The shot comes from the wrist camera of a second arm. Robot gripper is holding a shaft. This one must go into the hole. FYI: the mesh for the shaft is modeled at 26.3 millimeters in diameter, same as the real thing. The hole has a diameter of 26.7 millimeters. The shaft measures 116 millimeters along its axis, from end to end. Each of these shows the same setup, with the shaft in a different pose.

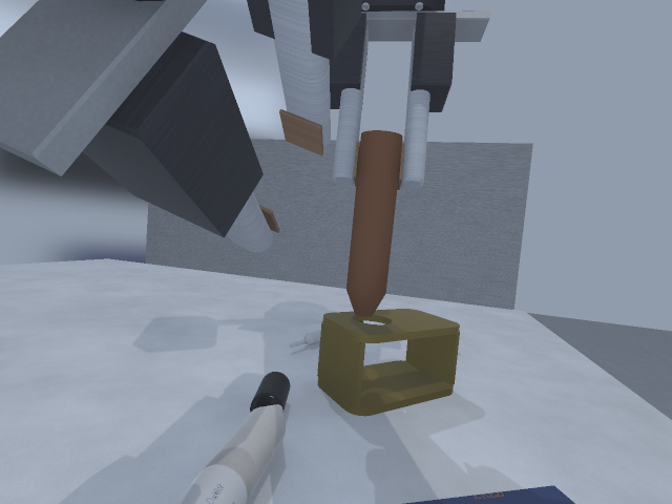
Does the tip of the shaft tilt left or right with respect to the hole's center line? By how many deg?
Left, 1 deg
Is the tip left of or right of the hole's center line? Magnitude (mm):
Left, 5.8 mm
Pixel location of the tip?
(363, 314)

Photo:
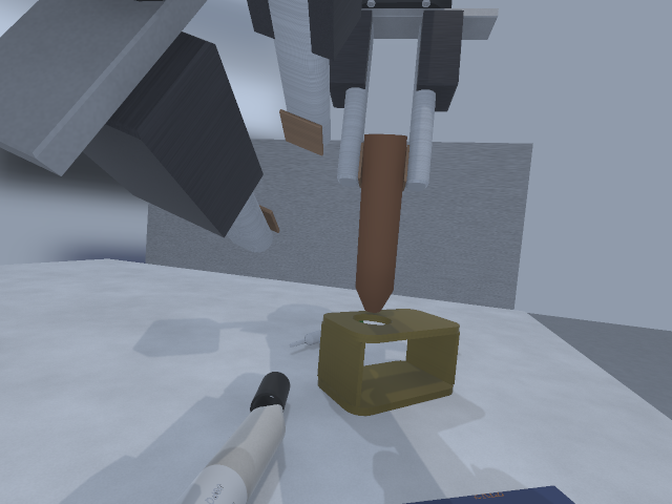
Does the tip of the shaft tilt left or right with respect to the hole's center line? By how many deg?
Right, 1 deg
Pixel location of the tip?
(372, 309)

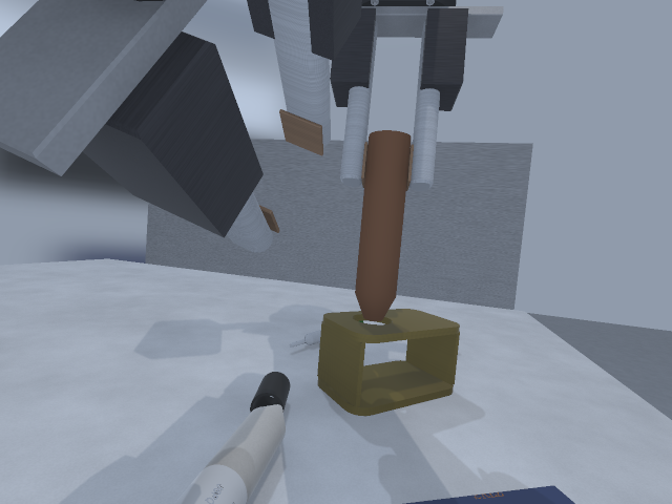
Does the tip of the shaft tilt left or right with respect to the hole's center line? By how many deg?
0 deg
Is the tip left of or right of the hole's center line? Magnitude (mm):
Right, 0.6 mm
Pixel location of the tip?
(373, 318)

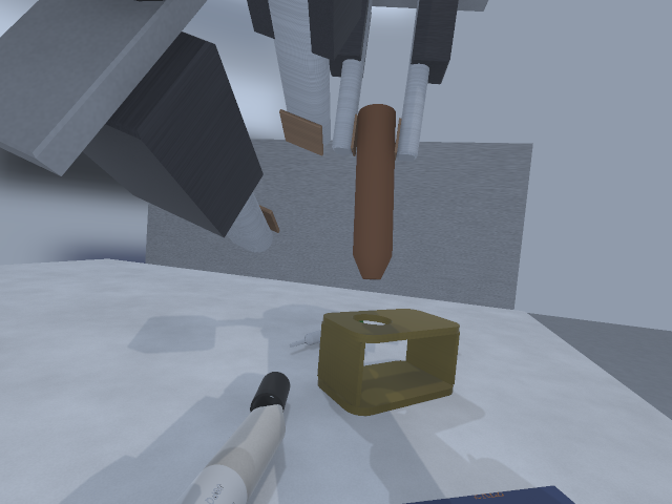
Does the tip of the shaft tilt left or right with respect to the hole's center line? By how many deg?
Right, 3 deg
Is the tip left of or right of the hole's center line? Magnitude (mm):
Left, 2.7 mm
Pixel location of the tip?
(371, 279)

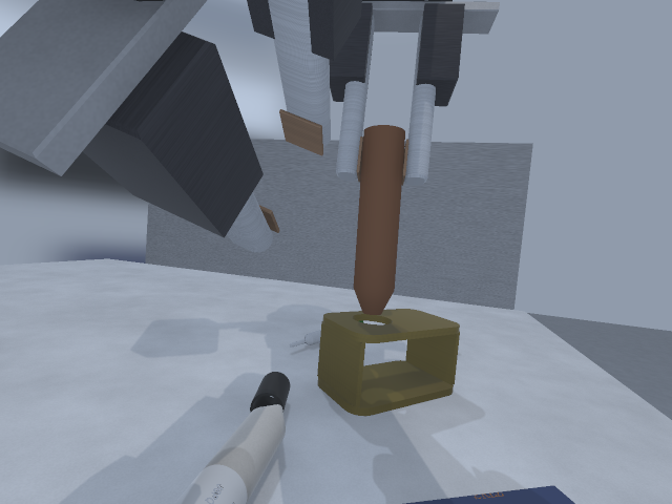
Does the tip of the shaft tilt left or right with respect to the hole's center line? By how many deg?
Right, 1 deg
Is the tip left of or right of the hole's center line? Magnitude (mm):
Left, 0.4 mm
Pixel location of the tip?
(372, 313)

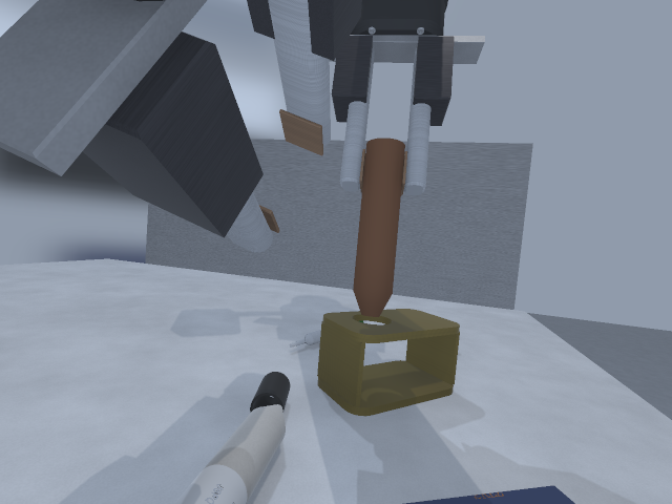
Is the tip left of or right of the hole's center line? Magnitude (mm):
Left, 1.3 mm
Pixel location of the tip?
(370, 315)

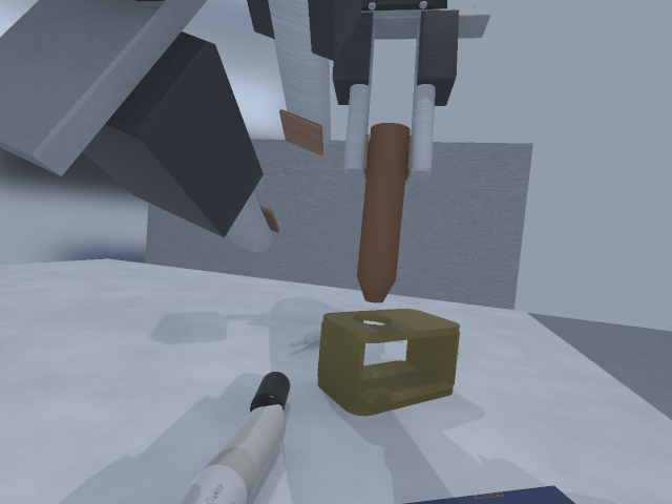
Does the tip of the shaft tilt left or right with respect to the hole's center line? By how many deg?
0 deg
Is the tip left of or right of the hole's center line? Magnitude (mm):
Right, 0.2 mm
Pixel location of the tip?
(373, 301)
